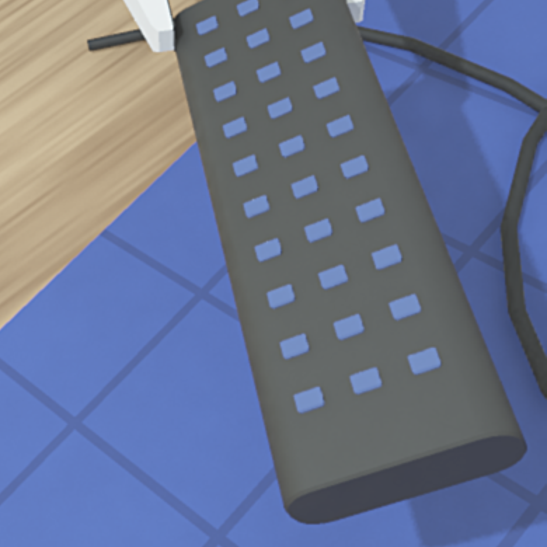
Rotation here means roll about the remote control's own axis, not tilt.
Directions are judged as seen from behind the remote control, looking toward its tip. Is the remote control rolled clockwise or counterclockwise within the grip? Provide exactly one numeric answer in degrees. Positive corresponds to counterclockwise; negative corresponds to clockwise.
-21

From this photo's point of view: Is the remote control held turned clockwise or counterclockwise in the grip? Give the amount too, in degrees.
Counterclockwise, 21°

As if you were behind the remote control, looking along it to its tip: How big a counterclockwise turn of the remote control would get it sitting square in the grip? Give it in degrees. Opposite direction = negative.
21
